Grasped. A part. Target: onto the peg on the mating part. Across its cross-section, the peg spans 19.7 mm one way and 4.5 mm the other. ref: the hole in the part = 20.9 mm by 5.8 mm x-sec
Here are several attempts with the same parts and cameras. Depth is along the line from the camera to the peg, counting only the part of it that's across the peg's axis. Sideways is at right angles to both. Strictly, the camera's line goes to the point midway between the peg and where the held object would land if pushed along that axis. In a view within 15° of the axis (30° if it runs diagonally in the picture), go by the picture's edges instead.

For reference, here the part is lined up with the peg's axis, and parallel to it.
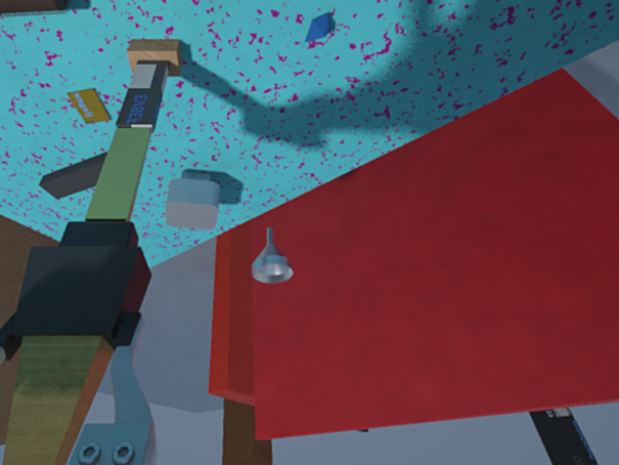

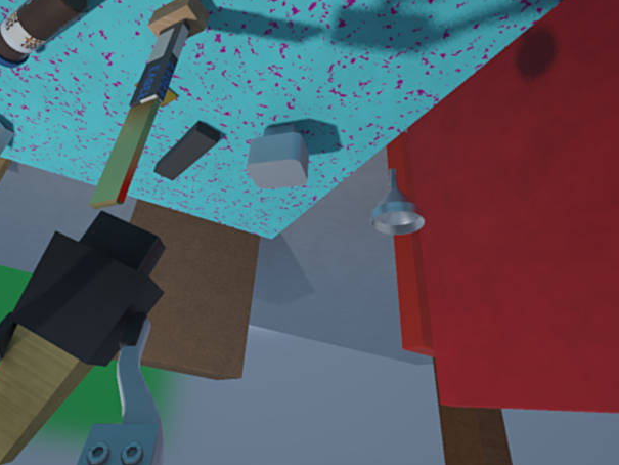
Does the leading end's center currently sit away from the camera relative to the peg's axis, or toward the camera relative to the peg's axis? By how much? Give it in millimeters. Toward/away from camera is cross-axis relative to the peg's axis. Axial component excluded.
Toward, 18.1 mm
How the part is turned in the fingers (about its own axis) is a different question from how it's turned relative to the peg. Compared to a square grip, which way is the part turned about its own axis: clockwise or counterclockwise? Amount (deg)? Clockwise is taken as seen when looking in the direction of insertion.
Counterclockwise, 1.9 degrees
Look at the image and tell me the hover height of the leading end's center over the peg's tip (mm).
14.3 mm

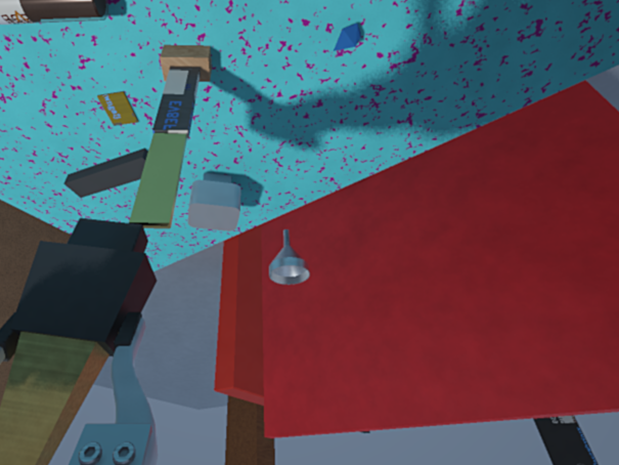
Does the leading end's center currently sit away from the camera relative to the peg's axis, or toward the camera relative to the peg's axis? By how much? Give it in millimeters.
Toward, 2.7 mm
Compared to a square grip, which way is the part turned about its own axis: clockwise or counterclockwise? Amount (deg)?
Counterclockwise, 0.1 degrees
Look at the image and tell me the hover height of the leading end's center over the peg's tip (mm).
7.2 mm

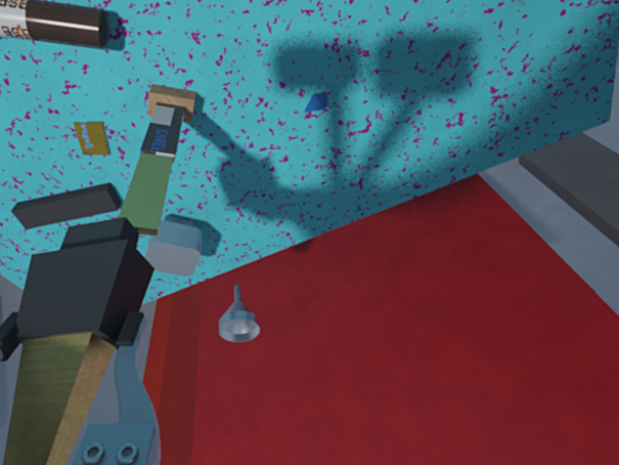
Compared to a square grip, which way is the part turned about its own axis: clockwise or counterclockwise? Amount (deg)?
Counterclockwise, 14.8 degrees
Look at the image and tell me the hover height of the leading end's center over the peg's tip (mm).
3.8 mm

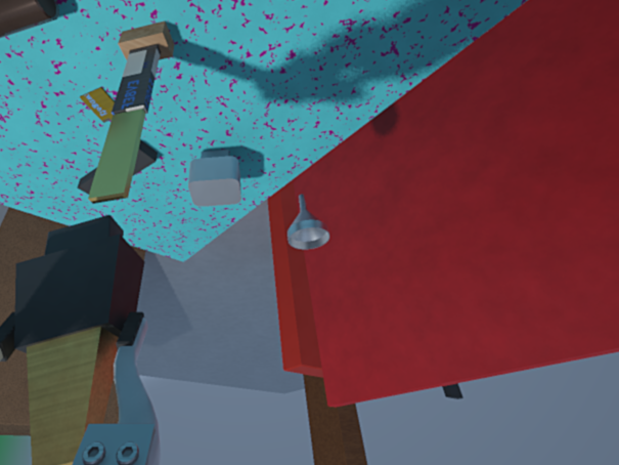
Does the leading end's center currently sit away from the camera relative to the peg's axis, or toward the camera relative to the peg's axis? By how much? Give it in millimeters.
Toward, 2.5 mm
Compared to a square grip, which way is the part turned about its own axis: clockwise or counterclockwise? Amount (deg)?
Counterclockwise, 11.8 degrees
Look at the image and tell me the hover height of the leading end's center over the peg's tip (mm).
21.4 mm

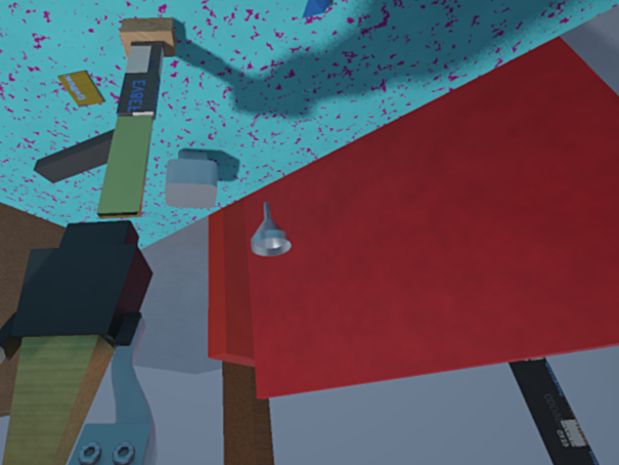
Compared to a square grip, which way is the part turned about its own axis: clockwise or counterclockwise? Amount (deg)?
Counterclockwise, 4.9 degrees
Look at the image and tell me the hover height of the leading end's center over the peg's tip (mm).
7.1 mm
